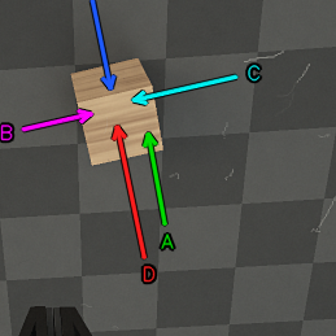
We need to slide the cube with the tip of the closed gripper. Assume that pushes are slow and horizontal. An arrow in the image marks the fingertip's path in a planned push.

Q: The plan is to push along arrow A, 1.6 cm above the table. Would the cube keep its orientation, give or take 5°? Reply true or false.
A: false
